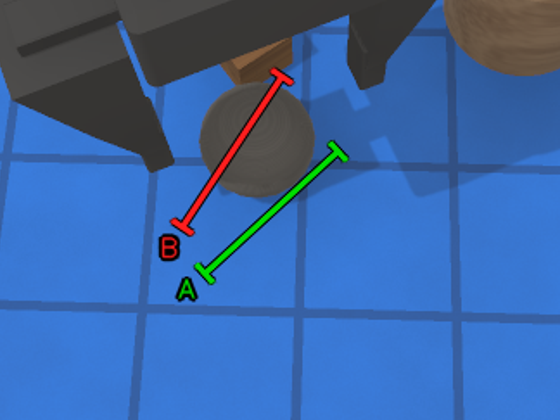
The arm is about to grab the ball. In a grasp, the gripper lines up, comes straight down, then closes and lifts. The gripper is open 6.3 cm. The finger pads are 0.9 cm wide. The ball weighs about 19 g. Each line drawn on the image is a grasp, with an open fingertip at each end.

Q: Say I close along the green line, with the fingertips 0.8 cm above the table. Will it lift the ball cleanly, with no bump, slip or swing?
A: No.
